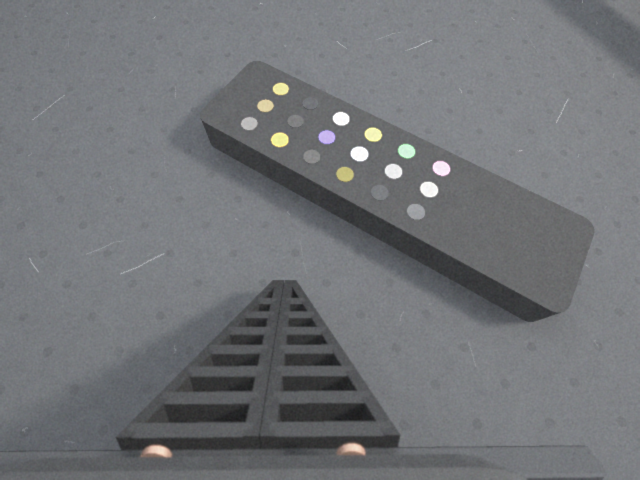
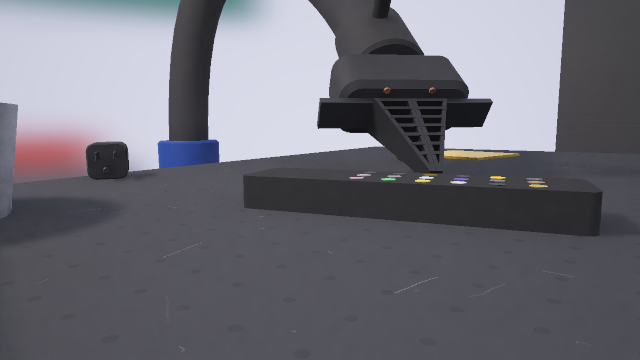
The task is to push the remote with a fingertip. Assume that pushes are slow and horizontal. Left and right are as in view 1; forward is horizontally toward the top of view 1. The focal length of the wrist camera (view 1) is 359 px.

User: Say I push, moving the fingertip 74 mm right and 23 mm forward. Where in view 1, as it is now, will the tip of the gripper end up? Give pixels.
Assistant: (472, 235)

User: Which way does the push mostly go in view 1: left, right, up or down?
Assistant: right

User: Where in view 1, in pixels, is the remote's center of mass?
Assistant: (381, 178)

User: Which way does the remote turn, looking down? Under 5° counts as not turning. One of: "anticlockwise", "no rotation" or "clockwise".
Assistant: anticlockwise

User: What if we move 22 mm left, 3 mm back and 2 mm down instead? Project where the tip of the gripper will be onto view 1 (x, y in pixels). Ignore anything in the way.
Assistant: (224, 299)
